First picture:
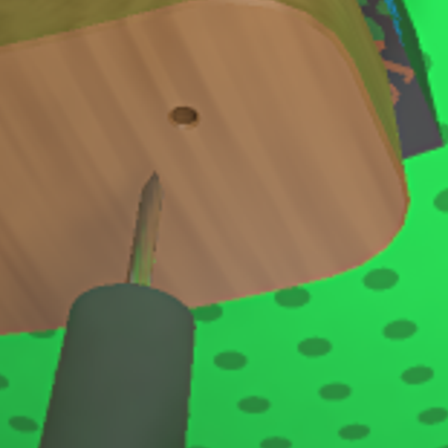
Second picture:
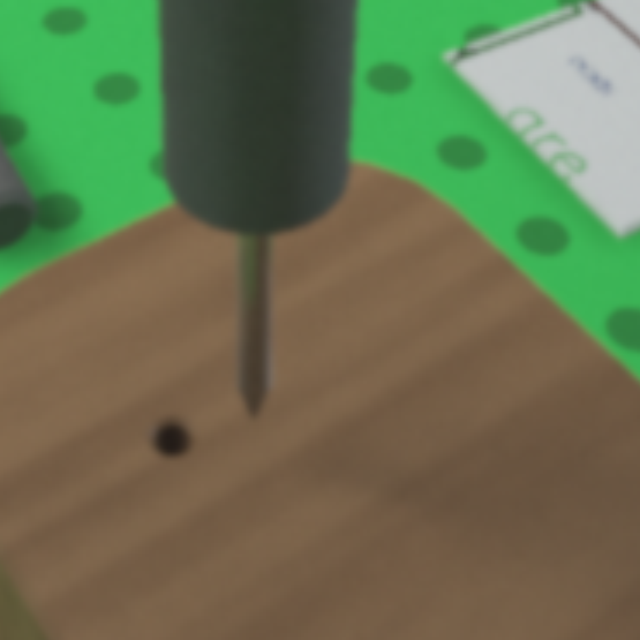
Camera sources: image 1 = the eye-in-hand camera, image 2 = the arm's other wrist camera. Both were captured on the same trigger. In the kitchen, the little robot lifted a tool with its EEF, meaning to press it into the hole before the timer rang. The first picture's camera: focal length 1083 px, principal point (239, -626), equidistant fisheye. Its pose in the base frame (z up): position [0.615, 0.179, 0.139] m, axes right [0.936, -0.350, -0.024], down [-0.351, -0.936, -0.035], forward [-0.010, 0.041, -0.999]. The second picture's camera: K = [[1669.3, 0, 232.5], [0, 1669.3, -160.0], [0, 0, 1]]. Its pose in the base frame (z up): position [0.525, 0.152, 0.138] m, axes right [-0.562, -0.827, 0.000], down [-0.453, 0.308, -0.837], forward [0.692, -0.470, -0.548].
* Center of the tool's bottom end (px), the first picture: (155, 173)
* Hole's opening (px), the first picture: (183, 117)
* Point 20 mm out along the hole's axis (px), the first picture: (167, 250)
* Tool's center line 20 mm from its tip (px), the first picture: (133, 313)
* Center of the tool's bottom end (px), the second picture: (253, 417)
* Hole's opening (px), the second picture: (172, 436)
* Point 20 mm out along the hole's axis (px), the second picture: (165, 210)
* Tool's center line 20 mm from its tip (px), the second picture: (256, 181)
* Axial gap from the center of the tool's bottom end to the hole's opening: 3.7 mm
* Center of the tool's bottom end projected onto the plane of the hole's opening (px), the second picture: (253, 455)
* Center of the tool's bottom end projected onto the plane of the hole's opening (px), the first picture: (158, 150)
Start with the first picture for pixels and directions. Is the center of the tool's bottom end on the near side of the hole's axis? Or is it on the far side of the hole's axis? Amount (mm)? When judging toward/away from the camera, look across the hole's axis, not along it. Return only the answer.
4.9 mm to the far side
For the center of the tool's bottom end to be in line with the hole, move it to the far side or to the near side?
Near side
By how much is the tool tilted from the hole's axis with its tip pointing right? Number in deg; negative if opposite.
0
